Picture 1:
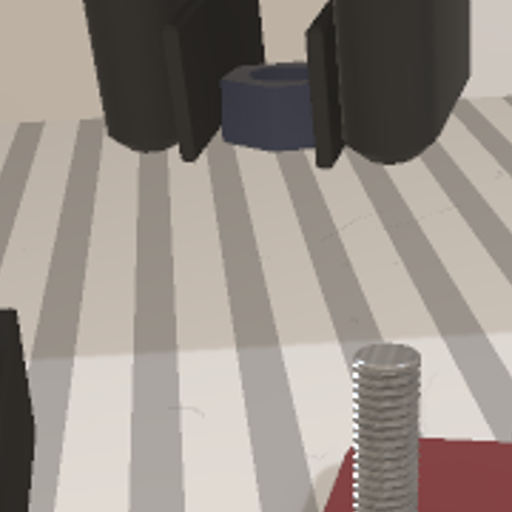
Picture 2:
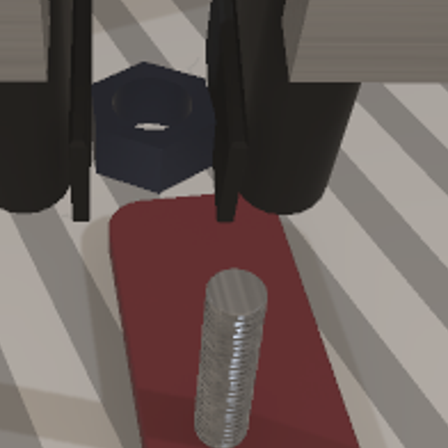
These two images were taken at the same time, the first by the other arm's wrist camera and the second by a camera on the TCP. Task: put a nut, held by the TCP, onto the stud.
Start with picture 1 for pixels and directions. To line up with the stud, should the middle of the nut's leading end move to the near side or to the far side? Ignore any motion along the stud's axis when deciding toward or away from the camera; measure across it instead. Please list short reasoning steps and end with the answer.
Picture 1: lower end at (287, 137), stud at (387, 354)
Picture 2: lower end at (149, 149), stud at (237, 290)
Let g be the gap along the axis, d the offset away from picture 1's camera, and s the offset to the right in picture 1
s ≈ -11.0 mm
In picture 1 it looks 23.8 mm out along the axis: 0.94 g + 0.35 d + 0.01 s = 23.8
In picture 2 it looks -11.5 mm across the axis (right is positive): -0.46 d + 0.89 s = -11.5
Solving: g = 24.1 mm, d = 3.7 mm
Answer: near side
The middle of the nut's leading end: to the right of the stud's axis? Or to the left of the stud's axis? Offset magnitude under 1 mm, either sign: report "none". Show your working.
Lower end at (287, 137), stud at (387, 354)
Gap along the axis ≈ 24.1 mm
Pushed straight on, it lands at (292, 344)
Its miss has a component of 95.1 px left
Scale that way ≈ 8.63 px/mm
Offset = 95.1 / 8.63 = 11.0 mm
Answer: left
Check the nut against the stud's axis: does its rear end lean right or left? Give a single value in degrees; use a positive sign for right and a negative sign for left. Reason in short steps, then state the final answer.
Lower end at (287, 137)
10 mm back along its center line: (286, 42)
If it were straight, that would be at (285, 42)
The difference has a component of 1.3 px right
At about 9.35 px/mm, that's 1.3 / 9.35 = 0.1 mm
Its rear end leans asin(0.1 / 10) = 1° that way, so its lower end points left
Answer: 1
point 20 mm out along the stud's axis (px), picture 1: (388, 180)
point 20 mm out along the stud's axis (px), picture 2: (250, 177)
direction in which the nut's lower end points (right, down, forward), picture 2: [-0.01, 0.75, 0.66]
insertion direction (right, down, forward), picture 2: [0.01, 0.75, 0.66]
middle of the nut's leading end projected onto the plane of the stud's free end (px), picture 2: (145, 288)
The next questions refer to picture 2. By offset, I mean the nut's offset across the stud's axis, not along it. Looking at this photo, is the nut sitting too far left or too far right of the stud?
It's sitting too far left.
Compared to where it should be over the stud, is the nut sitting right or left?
left
